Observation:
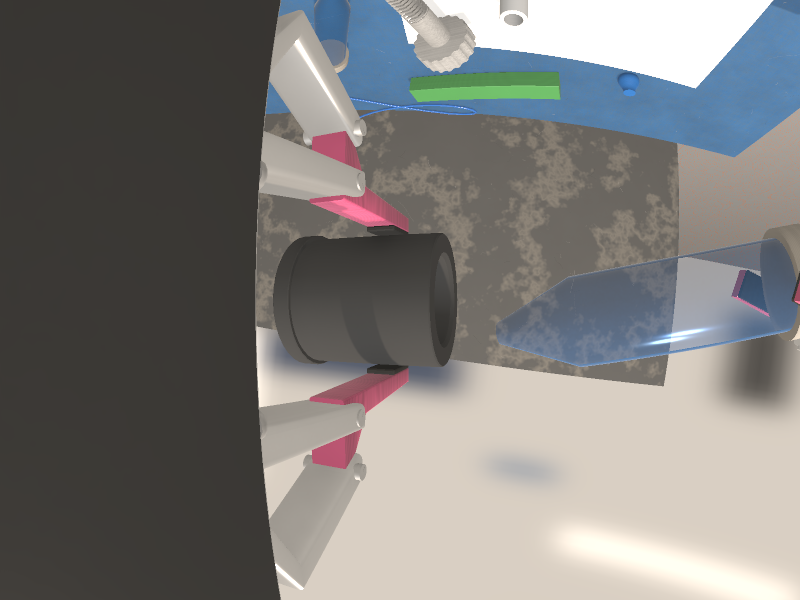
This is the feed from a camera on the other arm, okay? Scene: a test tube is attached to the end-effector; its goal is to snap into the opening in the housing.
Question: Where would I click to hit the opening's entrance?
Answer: (445, 299)
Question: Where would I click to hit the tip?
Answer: (499, 333)
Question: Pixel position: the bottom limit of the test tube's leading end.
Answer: (500, 343)
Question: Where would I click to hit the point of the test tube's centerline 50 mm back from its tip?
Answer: (652, 308)
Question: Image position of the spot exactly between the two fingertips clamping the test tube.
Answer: (766, 283)
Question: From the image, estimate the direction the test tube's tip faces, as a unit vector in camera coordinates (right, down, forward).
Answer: [-0.86, 0.16, 0.48]
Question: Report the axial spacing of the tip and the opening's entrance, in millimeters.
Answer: 18.7 mm
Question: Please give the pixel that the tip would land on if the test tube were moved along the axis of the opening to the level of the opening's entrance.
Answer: (443, 332)
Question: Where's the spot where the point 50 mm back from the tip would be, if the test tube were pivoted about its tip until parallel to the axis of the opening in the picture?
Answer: (648, 333)
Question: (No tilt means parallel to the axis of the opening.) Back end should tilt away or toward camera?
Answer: away
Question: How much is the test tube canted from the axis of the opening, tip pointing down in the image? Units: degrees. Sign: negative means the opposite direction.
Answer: +9.0
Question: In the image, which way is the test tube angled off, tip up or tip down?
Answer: Tip down
